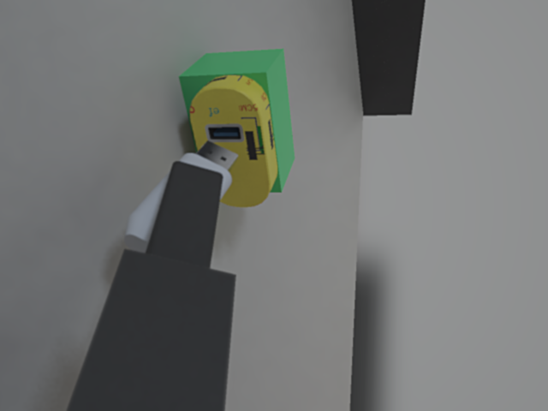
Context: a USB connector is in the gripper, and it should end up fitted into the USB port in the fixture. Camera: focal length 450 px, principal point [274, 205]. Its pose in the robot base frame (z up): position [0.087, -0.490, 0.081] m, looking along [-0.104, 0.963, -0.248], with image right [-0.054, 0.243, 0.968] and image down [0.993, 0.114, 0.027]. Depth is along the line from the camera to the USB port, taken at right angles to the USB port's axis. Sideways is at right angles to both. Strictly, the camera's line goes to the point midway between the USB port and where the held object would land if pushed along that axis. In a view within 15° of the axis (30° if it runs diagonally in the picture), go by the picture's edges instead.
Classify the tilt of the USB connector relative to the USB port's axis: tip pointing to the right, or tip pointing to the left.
Right
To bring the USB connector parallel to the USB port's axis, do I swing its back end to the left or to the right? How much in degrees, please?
Right, 2°
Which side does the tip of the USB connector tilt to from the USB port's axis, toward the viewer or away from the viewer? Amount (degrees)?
Toward, 6°
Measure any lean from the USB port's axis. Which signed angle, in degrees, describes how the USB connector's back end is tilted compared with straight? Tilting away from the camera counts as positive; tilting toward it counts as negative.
+6°
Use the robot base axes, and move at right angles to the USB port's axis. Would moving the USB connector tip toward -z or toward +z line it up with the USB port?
-z
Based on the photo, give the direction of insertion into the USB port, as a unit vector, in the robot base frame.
[-0.65, 0.76, 0.00]
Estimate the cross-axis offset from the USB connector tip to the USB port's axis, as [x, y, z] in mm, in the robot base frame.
[0.3, 0.3, -4.2]
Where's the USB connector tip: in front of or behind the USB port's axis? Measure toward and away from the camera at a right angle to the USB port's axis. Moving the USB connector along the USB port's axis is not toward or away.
In front
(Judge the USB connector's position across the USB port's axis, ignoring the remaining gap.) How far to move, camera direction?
3.1 mm away from the camera.
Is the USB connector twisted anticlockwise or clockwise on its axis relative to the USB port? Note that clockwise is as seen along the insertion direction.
Clockwise
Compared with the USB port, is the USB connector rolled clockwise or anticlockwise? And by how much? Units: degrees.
Clockwise, 27°
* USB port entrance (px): [224, 133]
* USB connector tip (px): [221, 152]
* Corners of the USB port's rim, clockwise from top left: [207, 127], [239, 126], [241, 139], [210, 139]
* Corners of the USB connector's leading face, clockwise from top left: [207, 139], [238, 154], [235, 164], [204, 149]
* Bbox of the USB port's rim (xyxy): [207, 126, 241, 139]
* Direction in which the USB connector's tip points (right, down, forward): [0.31, -0.59, 0.75]
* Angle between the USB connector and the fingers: 18°
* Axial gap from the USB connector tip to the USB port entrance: 16.2 mm
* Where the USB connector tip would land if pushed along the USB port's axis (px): [235, 132]
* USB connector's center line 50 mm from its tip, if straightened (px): [161, 241]
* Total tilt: 6°
